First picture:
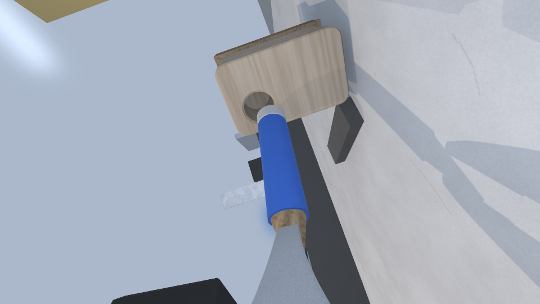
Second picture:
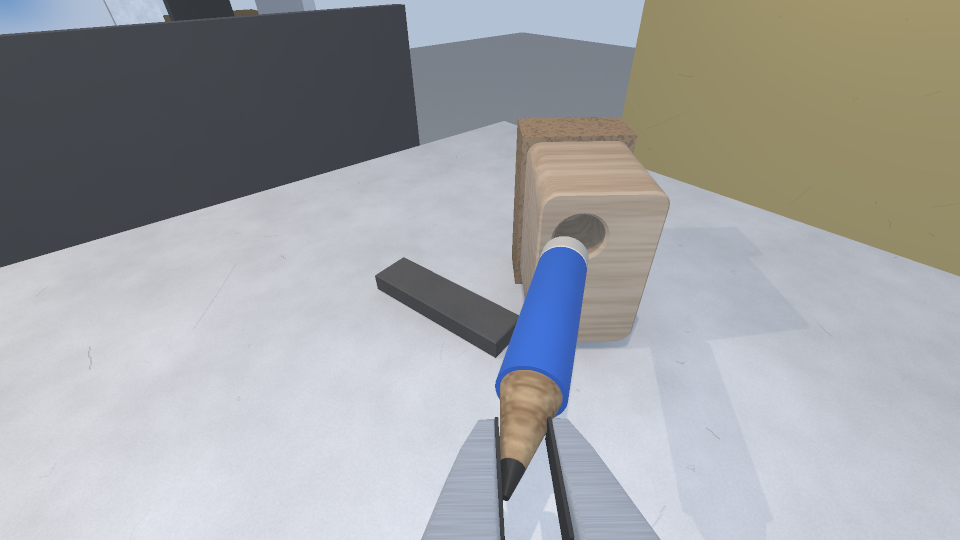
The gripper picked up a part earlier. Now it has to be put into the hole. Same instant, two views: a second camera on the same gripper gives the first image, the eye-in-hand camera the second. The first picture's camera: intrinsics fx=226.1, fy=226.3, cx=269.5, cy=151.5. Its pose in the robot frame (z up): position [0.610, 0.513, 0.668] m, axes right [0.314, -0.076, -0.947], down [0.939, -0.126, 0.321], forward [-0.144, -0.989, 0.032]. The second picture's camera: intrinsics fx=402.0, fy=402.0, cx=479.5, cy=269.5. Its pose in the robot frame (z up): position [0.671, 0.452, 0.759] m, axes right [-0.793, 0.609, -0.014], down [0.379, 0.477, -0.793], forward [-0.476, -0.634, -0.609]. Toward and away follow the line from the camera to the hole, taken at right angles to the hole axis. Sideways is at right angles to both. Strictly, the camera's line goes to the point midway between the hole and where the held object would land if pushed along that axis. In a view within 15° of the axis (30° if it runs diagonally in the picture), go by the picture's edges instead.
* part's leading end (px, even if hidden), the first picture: (270, 115)
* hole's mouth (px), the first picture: (259, 107)
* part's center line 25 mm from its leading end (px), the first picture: (275, 141)
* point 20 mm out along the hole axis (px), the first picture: (262, 117)
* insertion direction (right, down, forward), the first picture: [-0.13, -0.46, 0.88]
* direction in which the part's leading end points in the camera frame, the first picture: [-0.10, -0.72, 0.69]
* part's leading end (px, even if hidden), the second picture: (565, 256)
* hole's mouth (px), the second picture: (580, 238)
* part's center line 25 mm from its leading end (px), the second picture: (556, 289)
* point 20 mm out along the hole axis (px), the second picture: (591, 269)
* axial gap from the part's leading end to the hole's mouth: 5 mm
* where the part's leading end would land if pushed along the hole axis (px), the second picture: (563, 249)
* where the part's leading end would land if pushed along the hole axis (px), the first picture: (269, 113)
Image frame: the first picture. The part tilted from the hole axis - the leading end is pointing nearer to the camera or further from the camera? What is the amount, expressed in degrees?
nearer, 17.2°
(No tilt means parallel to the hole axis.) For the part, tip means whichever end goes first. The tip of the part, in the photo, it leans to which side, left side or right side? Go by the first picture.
right
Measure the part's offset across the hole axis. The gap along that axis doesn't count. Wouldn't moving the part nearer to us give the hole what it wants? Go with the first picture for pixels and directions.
Yes
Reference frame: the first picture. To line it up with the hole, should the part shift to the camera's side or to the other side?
the camera's side
